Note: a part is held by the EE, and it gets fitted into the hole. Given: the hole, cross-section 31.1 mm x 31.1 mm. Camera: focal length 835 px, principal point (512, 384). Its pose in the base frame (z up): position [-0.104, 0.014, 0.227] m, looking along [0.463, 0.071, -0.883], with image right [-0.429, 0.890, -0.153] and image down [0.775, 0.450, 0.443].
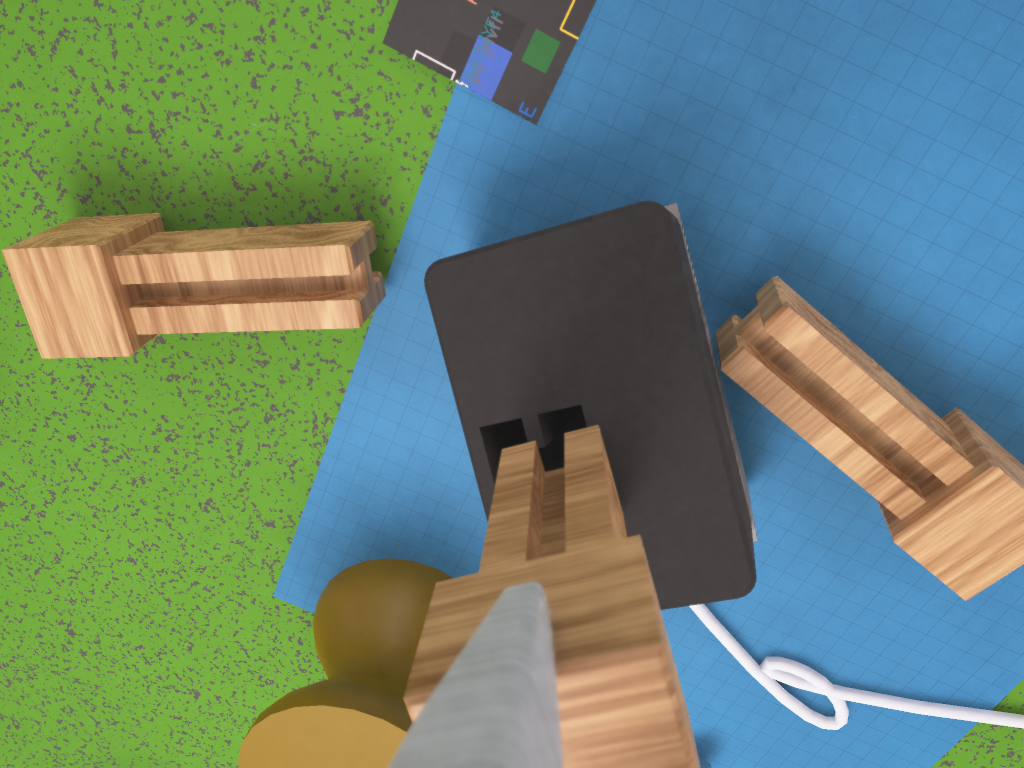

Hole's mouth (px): (542, 467)
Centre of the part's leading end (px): (563, 480)
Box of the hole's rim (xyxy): [482, 406, 604, 526]
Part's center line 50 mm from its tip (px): (563, 566)
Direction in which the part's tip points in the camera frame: [0.06, -0.28, 0.96]
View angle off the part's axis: 23°
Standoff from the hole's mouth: 4.2 mm
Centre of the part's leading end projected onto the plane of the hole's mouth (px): (565, 476)
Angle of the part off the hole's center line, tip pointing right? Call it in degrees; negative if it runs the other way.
-11
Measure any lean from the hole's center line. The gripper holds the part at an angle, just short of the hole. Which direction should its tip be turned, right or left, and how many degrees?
Right, 11 degrees
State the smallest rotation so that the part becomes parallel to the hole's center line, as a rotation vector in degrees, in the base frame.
[13, -2, 3]
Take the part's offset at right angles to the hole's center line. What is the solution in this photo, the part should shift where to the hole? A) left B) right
A
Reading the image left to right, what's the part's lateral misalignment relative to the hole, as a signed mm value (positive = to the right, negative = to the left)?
+6.8 mm
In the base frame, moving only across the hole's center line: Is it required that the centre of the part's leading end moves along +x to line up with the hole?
Yes
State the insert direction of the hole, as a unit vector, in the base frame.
[0.23, 0.22, -0.95]
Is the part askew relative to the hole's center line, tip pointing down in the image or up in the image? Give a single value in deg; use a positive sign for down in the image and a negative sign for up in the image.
-8
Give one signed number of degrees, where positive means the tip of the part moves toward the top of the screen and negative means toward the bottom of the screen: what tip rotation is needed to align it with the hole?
-8
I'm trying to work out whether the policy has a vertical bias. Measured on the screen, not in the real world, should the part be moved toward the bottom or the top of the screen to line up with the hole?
Top
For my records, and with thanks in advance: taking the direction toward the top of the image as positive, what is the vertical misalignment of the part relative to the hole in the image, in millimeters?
-2.1 mm
